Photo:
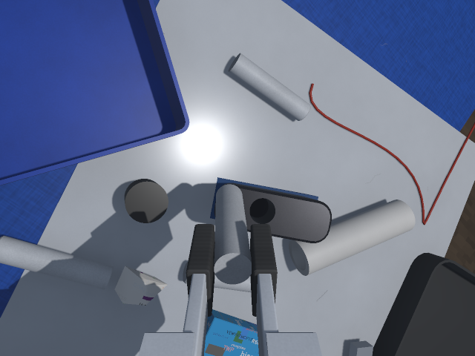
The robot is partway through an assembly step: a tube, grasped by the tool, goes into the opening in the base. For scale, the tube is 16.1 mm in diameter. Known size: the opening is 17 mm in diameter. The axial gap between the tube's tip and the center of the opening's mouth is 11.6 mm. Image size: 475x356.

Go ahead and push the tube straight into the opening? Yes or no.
No. Swing the tube's tail end 22° up in the image, pivoting on its leading end. Move the tube 22.0 mm right and 10.9 mm down in the image. Then slide it straight in.
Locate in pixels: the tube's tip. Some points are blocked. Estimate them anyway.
(229,195)
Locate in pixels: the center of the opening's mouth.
(262,211)
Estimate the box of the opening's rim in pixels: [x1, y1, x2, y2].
[249, 198, 275, 224]
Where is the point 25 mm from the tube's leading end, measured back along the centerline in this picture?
(230,215)
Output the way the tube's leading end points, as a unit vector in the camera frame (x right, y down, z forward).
[-0.04, -0.39, 0.92]
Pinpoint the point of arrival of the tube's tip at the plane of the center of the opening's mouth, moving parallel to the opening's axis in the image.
(228,194)
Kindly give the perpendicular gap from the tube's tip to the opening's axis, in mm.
24.6
